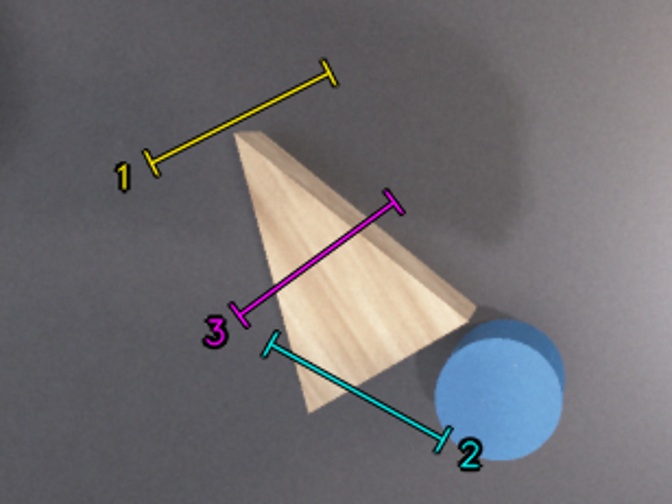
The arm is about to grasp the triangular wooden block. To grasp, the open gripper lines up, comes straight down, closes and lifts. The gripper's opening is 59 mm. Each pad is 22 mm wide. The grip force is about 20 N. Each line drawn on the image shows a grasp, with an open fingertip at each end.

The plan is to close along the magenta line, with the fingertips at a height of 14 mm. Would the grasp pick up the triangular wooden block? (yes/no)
yes
